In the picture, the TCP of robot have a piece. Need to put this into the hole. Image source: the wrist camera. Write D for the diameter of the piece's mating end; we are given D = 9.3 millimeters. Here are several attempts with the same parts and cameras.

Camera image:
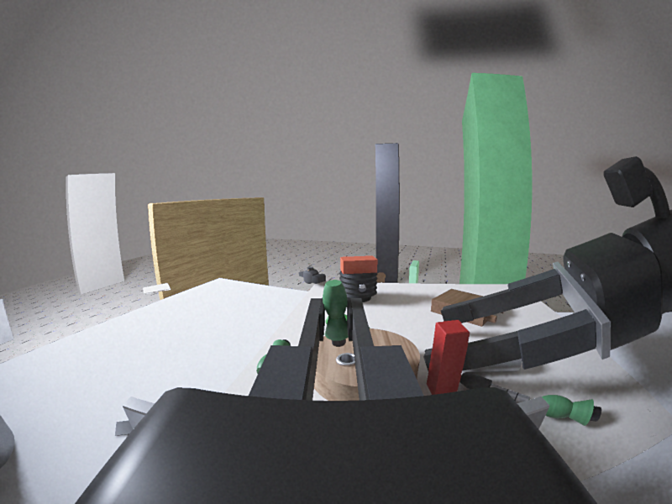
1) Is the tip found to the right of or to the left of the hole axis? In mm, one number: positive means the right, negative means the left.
-5.5
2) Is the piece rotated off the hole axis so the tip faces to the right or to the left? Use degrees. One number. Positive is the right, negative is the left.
+3
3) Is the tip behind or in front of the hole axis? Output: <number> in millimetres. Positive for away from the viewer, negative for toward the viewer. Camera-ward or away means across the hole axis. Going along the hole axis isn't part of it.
+1.5
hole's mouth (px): (347, 358)
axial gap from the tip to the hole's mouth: 11.2 mm

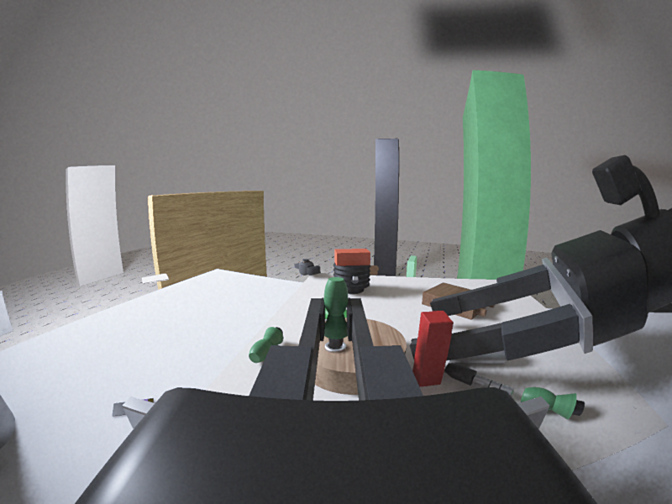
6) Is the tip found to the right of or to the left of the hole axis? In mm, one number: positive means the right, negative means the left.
+0.1
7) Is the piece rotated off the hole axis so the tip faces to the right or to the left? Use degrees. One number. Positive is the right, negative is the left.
0
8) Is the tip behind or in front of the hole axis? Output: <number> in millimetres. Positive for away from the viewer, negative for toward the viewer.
-11.4
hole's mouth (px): (335, 345)
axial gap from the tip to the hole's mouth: 8.0 mm

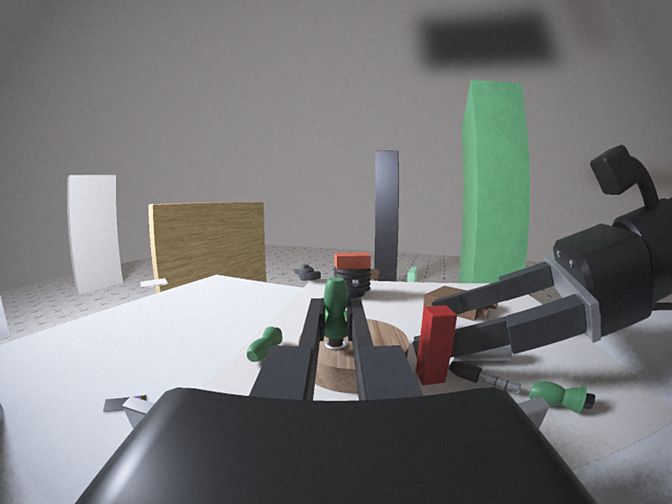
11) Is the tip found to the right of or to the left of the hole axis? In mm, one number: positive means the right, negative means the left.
-0.1
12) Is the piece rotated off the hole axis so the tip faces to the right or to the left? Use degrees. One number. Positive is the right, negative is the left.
0
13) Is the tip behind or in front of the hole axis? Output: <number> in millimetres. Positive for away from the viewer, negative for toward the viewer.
-7.4
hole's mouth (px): (336, 343)
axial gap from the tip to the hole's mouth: 3.3 mm

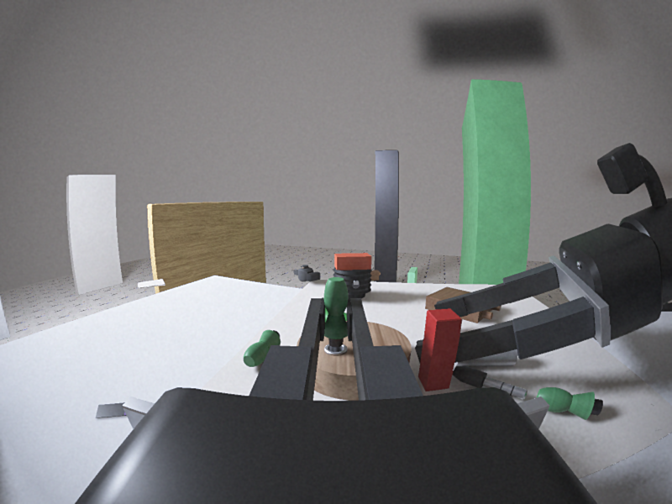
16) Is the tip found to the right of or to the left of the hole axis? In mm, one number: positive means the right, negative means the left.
0.0
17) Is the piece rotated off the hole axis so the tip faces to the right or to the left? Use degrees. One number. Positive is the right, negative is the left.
0
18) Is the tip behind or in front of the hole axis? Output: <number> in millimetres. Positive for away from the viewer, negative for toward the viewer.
0.0
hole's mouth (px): (336, 347)
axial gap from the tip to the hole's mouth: 2.8 mm

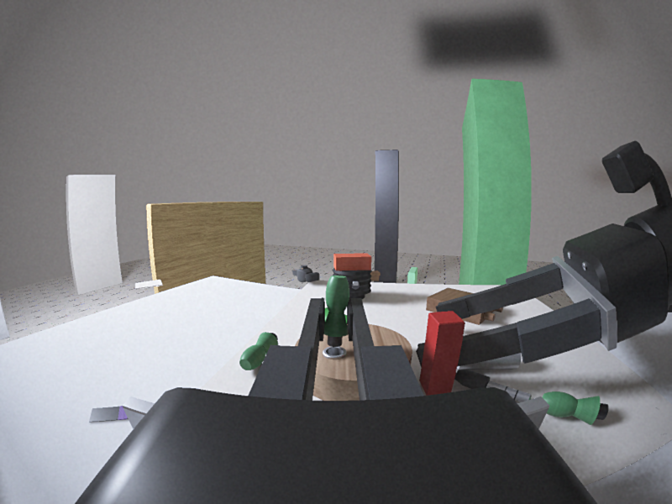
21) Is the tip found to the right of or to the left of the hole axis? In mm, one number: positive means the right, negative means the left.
-0.1
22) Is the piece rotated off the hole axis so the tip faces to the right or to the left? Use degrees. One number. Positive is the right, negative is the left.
-3
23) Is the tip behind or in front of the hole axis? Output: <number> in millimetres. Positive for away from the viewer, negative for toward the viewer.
+2.7
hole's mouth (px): (334, 351)
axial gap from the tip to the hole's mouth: 3.4 mm

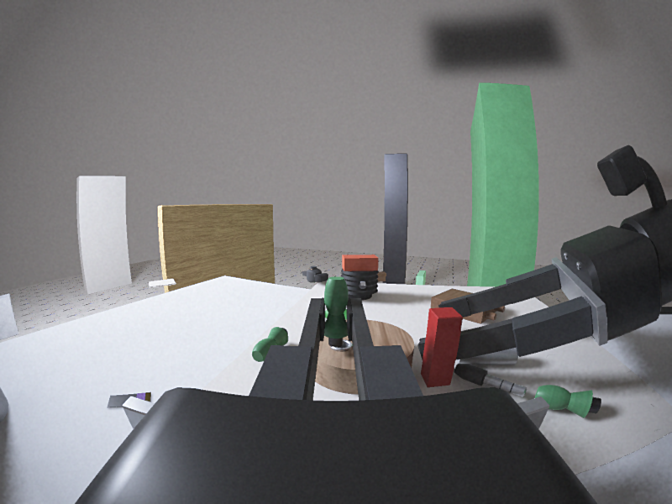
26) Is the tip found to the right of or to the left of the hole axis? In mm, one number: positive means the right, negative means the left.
-3.7
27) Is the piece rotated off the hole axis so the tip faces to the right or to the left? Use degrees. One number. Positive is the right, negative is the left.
0
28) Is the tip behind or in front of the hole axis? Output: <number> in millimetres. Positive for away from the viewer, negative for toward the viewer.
-8.1
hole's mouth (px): (341, 344)
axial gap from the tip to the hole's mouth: 4.1 mm

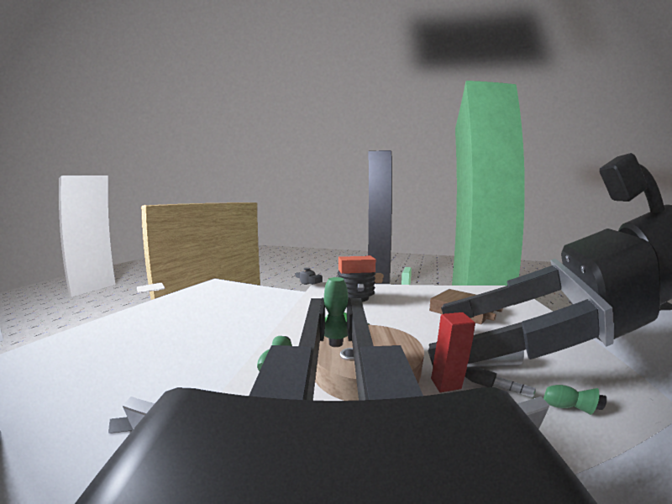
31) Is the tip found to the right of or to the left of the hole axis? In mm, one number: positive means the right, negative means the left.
-9.9
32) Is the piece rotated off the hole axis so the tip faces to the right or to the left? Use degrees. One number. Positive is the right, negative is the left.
0
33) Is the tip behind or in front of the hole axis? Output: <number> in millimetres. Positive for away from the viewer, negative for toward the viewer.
-0.5
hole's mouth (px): (351, 352)
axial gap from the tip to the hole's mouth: 6.7 mm

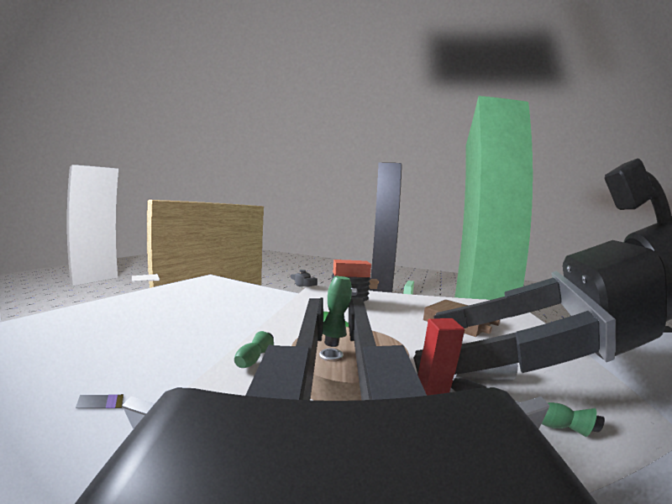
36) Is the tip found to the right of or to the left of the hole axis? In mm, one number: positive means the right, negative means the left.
-0.5
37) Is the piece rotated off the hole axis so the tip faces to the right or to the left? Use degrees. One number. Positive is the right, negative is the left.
-5
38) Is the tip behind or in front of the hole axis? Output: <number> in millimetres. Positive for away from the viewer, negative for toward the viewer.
+5.8
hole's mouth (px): (331, 353)
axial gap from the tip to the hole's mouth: 3.5 mm
